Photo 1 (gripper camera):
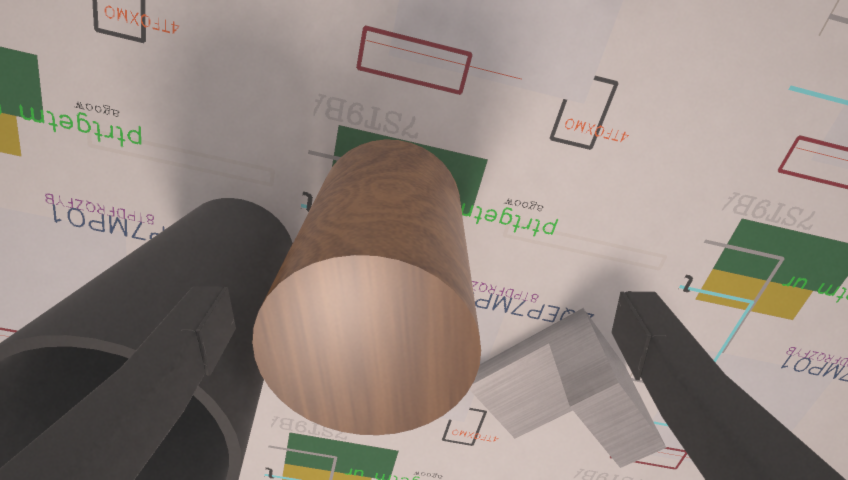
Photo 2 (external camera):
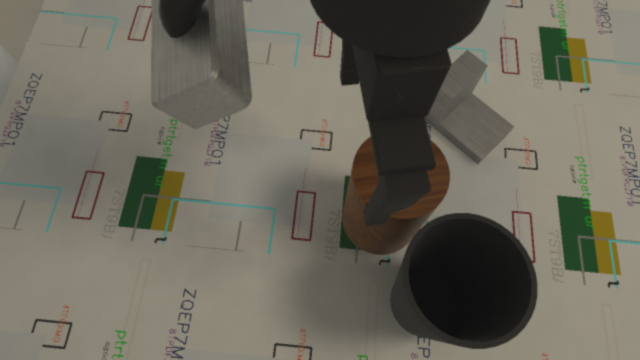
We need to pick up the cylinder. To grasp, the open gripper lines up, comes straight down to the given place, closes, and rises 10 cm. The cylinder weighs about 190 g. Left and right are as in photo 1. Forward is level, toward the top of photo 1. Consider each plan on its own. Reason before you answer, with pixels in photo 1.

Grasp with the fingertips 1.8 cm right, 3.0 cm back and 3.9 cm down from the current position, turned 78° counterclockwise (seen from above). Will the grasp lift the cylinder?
Open fingertips: [447, 415] and [519, 194]
Their height above the table: 7.8 cm
Way in: clear.
The fingers overlap it by 2.4 cm from their tips.
They only catch its edge, so the first finger pushes it aside.
Answer: No.

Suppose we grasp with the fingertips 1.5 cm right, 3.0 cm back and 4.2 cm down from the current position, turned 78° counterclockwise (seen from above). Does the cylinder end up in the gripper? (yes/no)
Open fingertips: [441, 407] and [509, 189]
Their height above the table: 7.4 cm
Way in: clear.
The fingers overlap it by 2.8 cm from their tips.
They meet a corner or a slope.
That's too steep for friction to hold.
Answer: no
